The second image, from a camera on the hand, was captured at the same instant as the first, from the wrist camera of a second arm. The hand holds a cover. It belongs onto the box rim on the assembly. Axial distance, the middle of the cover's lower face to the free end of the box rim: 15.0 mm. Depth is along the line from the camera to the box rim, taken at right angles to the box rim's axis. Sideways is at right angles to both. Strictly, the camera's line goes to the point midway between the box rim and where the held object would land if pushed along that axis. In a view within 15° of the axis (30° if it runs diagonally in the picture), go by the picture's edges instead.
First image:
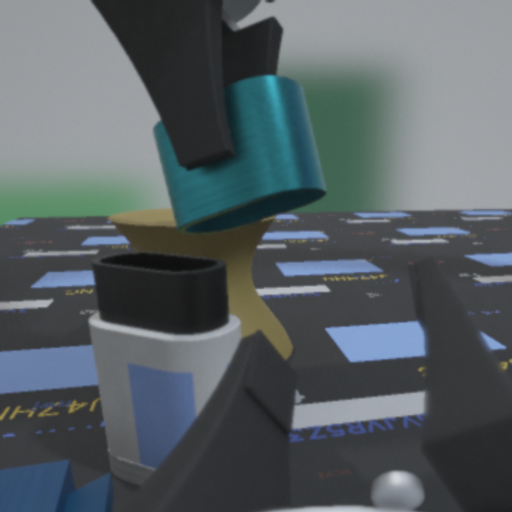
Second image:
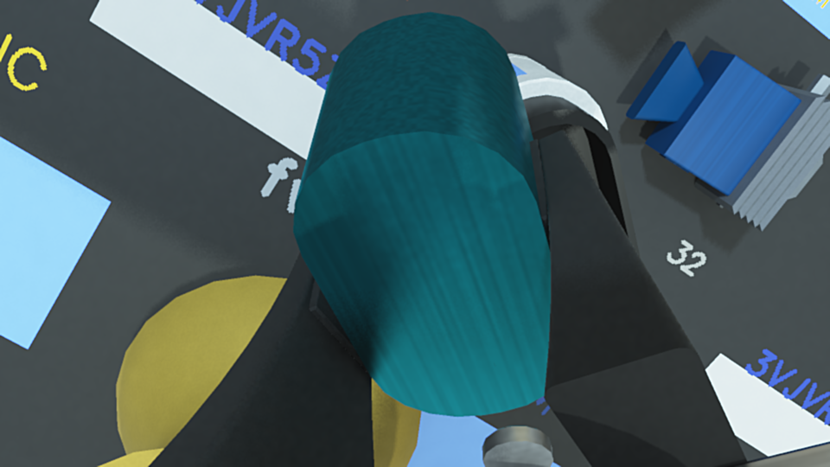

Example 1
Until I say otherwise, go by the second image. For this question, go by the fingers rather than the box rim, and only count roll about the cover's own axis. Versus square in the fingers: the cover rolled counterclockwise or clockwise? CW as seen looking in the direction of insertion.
Clockwise

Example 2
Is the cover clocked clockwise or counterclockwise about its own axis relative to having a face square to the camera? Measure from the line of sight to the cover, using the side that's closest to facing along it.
Counterclockwise
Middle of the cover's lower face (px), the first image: (251, 213)

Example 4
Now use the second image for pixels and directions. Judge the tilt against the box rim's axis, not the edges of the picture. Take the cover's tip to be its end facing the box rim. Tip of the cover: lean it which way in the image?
Left

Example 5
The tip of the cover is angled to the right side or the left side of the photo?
It is angled to the right side.
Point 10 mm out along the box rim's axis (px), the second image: (581, 242)
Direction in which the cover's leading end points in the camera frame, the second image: [0.03, -0.65, 0.76]
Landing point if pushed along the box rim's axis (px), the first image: (252, 257)

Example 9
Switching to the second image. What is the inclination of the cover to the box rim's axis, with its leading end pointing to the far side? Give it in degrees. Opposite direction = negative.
-17.3

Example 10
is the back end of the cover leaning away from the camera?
yes
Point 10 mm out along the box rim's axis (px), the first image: (155, 231)

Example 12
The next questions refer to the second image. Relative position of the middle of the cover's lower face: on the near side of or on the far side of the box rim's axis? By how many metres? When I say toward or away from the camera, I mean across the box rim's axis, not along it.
Near side, 0.028 m

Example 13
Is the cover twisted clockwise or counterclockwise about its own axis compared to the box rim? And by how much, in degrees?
Counterclockwise, 0.8 degrees

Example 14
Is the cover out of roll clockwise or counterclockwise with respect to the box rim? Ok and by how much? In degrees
Counterclockwise, 0.8 degrees
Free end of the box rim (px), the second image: (569, 225)
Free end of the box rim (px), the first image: (158, 261)
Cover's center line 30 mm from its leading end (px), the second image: (444, 278)
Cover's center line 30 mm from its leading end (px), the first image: (230, 126)
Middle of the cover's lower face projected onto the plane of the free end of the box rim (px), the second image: (440, 143)
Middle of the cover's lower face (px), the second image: (444, 160)
